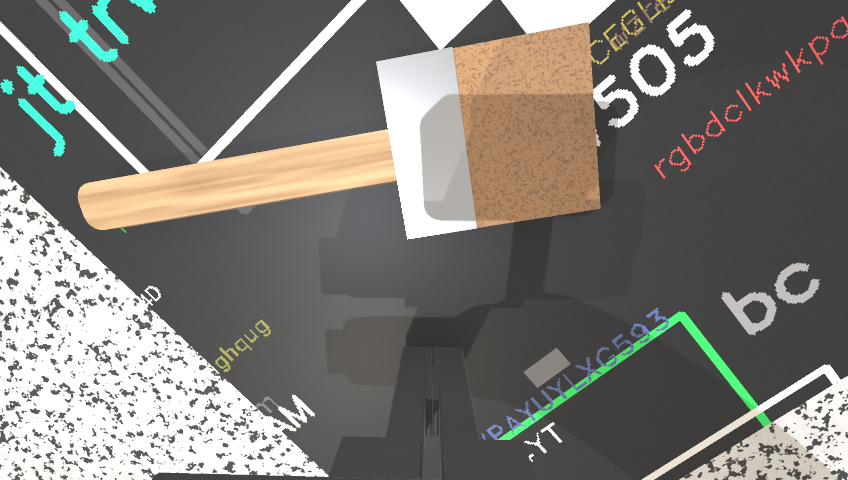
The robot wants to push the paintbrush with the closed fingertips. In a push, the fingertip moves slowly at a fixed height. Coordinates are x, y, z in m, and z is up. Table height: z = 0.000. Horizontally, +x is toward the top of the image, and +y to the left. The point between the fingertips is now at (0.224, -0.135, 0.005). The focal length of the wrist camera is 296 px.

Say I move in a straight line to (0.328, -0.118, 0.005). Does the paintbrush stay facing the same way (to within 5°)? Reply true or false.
true

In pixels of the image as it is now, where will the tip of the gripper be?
(387, 103)

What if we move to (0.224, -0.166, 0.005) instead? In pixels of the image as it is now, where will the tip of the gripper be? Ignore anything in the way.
(503, 362)
